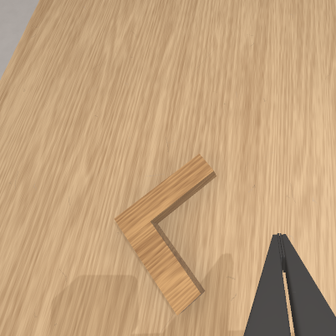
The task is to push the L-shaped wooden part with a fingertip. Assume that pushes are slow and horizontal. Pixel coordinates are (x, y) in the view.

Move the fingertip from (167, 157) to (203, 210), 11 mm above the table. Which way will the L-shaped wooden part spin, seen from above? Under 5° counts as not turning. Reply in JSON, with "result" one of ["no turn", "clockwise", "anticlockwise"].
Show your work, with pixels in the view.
In the view, it goes mostly down.
The center of mass is at (167, 225).
The push's line passes right of the center of mass.
Pushing down, right of the center of mass, turns it clockwise.
Answer: {"result": "clockwise"}
